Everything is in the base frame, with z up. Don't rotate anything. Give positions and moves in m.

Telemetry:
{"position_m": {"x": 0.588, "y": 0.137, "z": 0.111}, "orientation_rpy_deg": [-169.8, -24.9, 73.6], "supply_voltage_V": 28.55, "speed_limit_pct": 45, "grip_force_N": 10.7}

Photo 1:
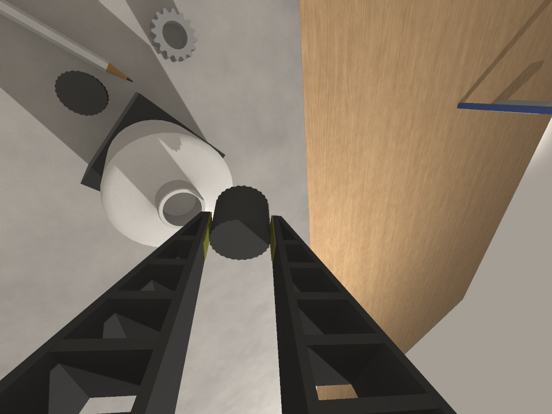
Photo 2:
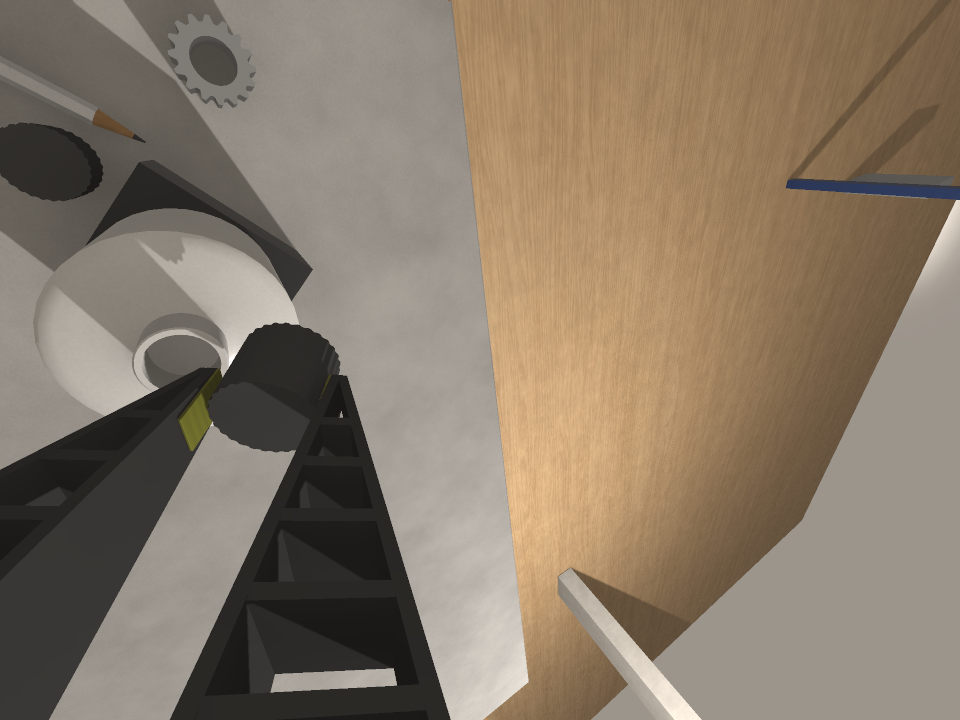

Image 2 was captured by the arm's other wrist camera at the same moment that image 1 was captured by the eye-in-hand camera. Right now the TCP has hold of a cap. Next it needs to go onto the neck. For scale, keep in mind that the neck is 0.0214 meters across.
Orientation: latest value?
[-169.8, -24.9, 73.6]
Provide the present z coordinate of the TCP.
0.111 m
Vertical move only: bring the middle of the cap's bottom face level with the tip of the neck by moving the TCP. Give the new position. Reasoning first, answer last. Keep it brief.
Now at {"x": 0.588, "y": 0.137, "z": 0.111}
Move by {"x": 0.000, "y": 0.000, "z": -0.009}
x: 0.588 + 0.000 = 0.588
y: 0.137 + 0.000 = 0.137
z: 0.111 - 0.009 = 0.102
Answer: {"x": 0.588, "y": 0.137, "z": 0.102}
